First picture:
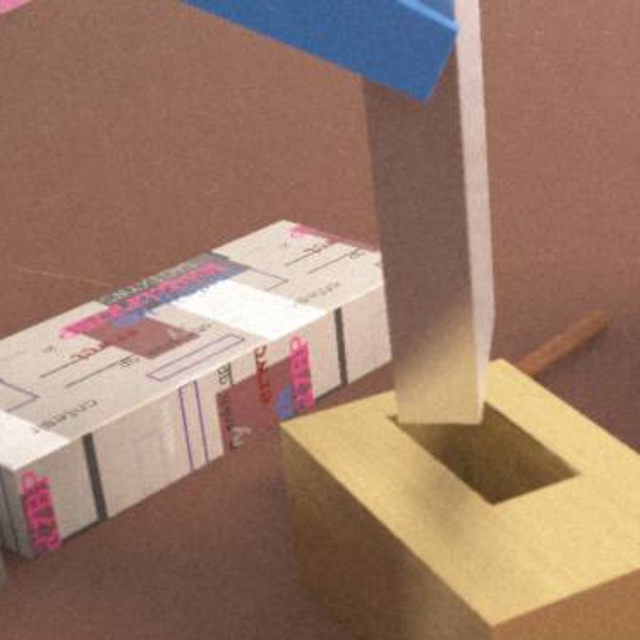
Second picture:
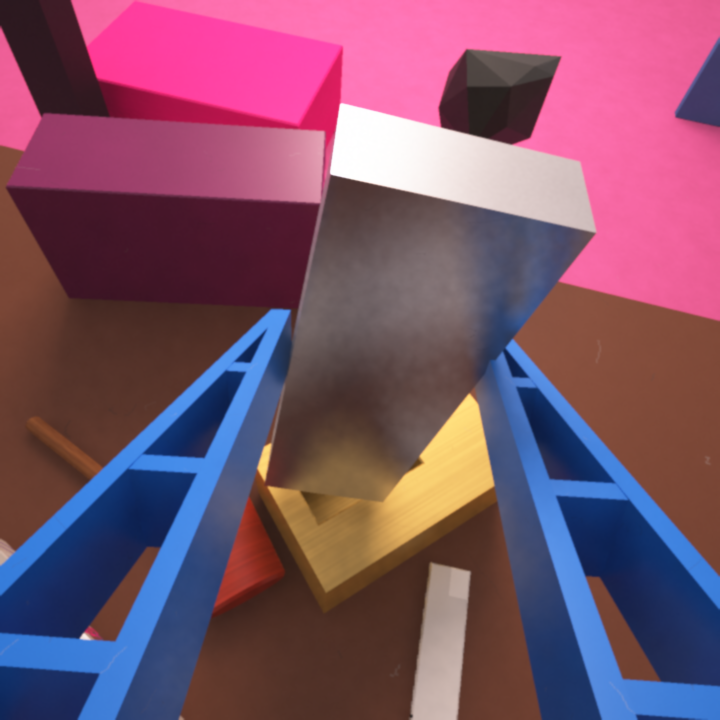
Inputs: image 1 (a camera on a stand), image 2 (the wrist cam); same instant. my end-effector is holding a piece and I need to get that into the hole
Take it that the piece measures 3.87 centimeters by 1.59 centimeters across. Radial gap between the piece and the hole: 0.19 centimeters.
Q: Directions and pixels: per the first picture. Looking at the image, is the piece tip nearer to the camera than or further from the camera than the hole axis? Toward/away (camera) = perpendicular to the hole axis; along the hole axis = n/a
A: Further
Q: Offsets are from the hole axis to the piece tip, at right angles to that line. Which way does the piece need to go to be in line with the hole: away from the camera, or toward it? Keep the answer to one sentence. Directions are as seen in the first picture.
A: It needs to go toward the camera.
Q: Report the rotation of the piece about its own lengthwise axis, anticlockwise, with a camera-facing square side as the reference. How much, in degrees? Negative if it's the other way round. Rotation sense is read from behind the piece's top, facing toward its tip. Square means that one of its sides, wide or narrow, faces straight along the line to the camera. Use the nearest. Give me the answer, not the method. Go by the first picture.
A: -8
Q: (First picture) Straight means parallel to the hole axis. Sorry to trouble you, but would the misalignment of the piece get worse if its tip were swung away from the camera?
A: Yes
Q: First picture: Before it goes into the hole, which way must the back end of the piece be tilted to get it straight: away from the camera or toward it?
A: The back end must be tilted 8° away from the camera.
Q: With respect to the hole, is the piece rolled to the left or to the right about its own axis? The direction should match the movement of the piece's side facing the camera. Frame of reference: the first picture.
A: Left
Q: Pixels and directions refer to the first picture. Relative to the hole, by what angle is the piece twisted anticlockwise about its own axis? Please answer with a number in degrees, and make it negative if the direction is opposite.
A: -36
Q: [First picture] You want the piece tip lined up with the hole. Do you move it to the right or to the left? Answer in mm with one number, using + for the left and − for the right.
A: -5.4
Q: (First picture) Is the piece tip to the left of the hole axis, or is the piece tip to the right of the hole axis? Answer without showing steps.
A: Left
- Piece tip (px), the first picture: (448, 365)
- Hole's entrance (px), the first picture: (479, 443)
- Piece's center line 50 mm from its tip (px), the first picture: (431, 138)
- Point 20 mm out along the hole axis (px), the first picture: (475, 353)
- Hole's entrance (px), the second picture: (357, 468)
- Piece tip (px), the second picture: (326, 470)
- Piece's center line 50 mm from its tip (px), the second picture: (359, 400)
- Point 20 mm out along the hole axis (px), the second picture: (361, 445)
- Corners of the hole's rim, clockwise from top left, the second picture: (290, 474), (392, 419), (422, 462), (318, 523)
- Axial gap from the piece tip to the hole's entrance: 12.0 mm
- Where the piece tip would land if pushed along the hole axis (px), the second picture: (326, 484)
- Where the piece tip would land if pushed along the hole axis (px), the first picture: (451, 417)
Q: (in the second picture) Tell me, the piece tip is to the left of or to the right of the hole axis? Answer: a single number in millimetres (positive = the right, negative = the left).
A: -10.3
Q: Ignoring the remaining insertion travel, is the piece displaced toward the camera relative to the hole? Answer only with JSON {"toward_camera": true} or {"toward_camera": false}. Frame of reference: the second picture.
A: {"toward_camera": true}
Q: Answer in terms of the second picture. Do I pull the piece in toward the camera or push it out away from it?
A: Push it out away from the camera, 7.0 mm.
